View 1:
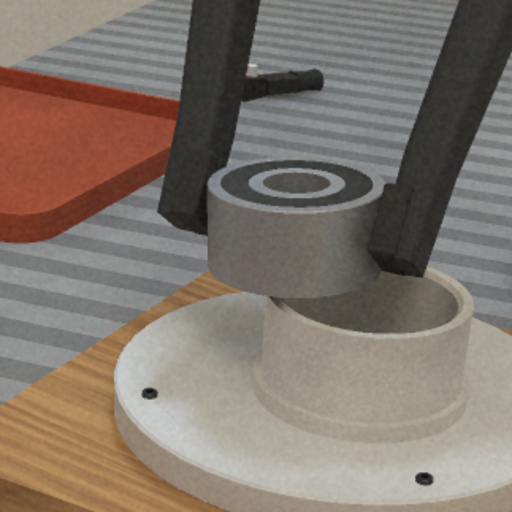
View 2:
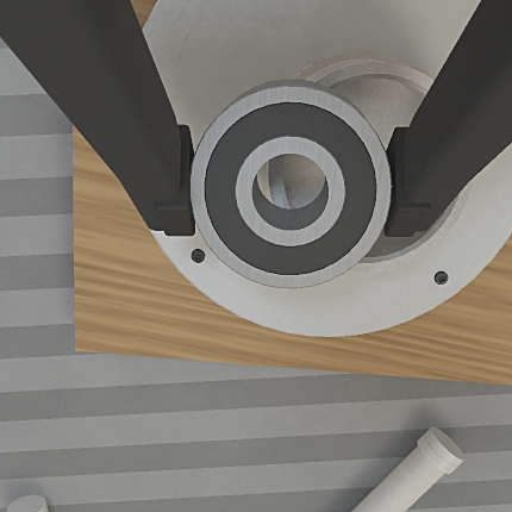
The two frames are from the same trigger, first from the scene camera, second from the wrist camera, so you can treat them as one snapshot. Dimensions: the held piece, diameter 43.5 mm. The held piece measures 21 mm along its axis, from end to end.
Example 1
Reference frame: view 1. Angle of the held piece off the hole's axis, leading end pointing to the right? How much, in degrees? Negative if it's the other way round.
3
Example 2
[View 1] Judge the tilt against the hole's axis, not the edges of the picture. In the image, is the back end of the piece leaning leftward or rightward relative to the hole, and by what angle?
Leftward, 3°
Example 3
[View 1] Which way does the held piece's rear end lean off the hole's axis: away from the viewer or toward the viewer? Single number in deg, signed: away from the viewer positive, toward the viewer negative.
1
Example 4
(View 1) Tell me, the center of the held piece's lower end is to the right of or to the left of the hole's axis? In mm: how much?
19 mm left
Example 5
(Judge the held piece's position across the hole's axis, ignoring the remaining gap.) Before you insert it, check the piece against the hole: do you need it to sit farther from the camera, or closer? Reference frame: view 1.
Closer
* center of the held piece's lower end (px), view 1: x=295, y=264
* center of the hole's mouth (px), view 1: x=370, y=293
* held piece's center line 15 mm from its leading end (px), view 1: x=296, y=207
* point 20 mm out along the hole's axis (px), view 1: x=378, y=216
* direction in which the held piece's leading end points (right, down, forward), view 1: [0.00, 0.89, 0.46]
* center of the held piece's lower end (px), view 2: x=291, y=174
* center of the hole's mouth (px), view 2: x=371, y=173
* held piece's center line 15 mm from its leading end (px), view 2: x=290, y=187
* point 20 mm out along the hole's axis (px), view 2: x=385, y=189
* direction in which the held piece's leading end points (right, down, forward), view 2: [0.02, -0.40, 0.91]
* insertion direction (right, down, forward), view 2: [-0.04, -0.40, 0.91]
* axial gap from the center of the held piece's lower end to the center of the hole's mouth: 3 mm
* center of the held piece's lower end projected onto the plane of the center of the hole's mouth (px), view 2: x=290, y=172
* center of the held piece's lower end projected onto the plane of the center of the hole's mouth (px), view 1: x=294, y=276
